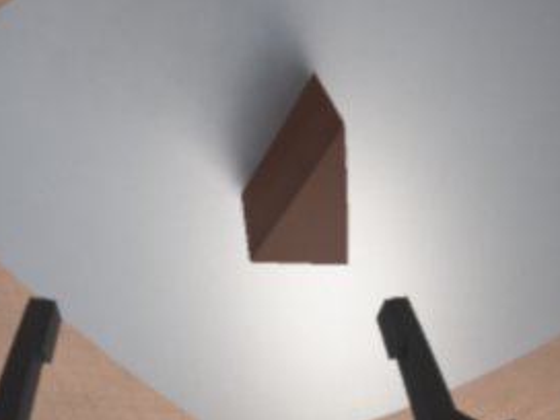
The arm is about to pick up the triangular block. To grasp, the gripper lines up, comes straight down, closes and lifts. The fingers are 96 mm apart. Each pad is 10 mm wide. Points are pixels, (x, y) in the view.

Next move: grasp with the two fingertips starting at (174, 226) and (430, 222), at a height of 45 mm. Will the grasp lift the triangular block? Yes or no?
No
